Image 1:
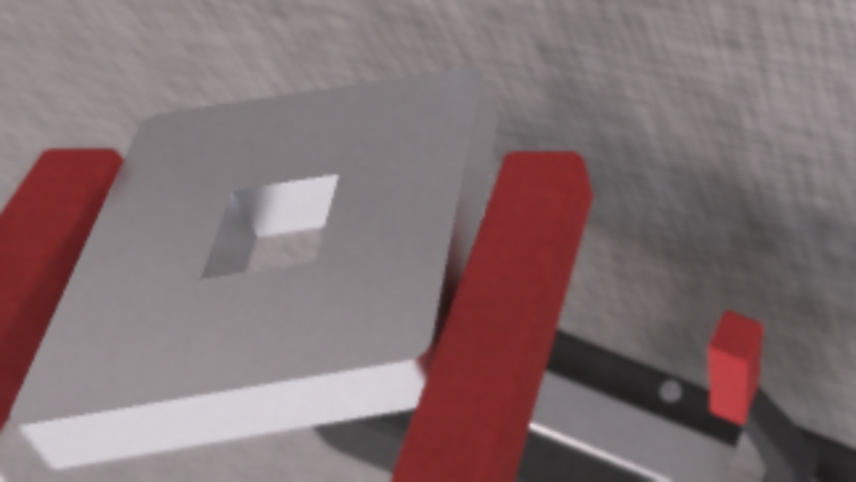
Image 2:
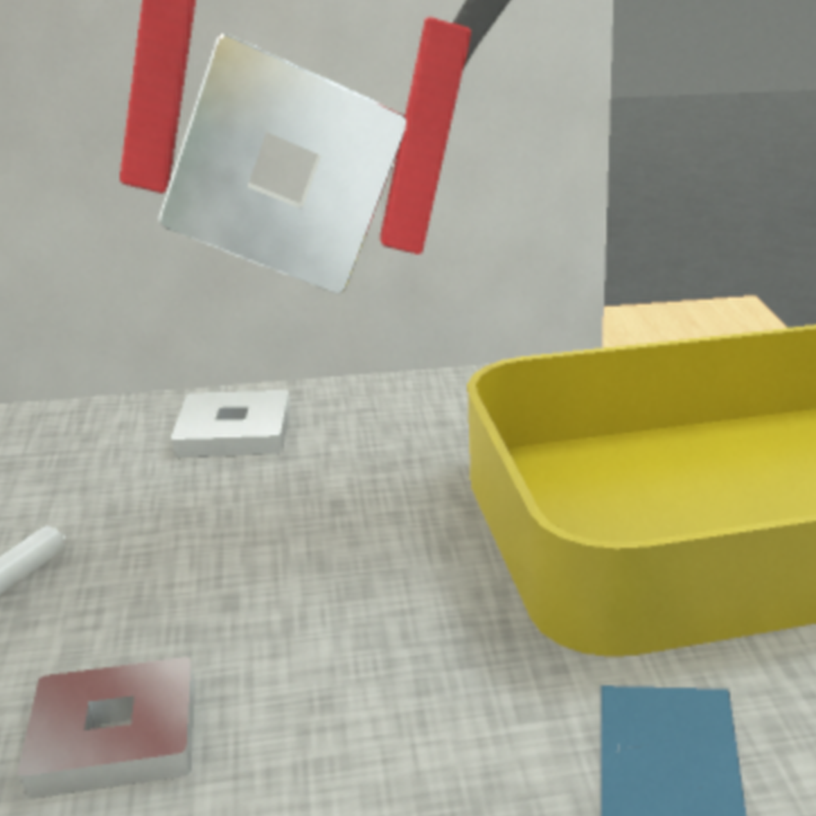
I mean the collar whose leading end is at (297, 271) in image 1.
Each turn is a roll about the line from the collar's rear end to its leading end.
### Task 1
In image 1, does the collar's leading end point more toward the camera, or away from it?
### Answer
away
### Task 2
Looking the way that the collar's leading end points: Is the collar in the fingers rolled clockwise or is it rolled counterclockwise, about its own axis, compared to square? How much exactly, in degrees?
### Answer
counterclockwise, 9°
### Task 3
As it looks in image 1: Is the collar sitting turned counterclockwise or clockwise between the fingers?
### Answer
counterclockwise
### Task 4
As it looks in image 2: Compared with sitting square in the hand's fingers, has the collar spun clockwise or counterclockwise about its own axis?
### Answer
clockwise
